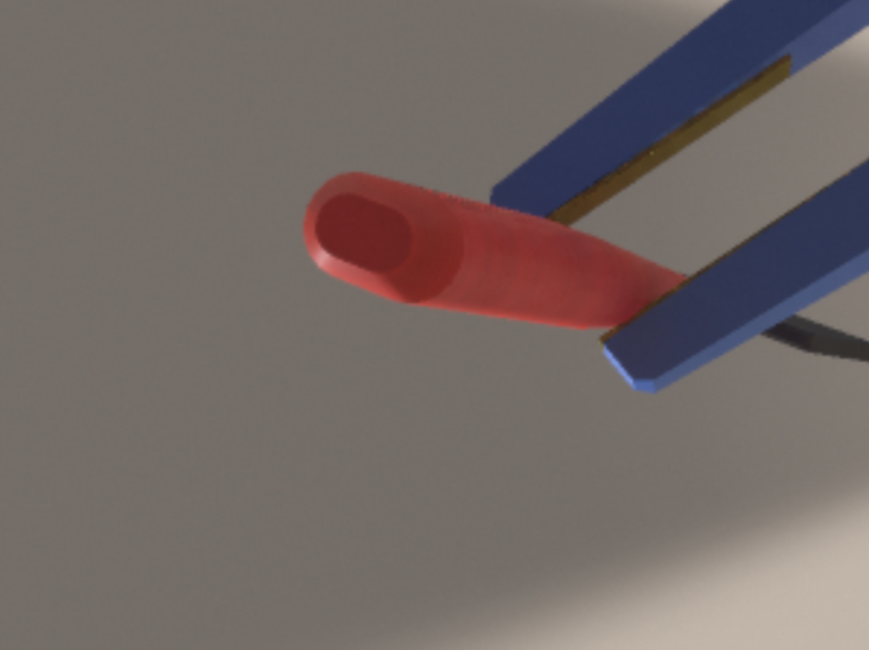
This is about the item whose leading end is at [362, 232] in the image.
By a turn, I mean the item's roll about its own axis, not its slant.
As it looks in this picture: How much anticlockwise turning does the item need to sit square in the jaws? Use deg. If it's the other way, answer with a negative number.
-30
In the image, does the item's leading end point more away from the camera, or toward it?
toward
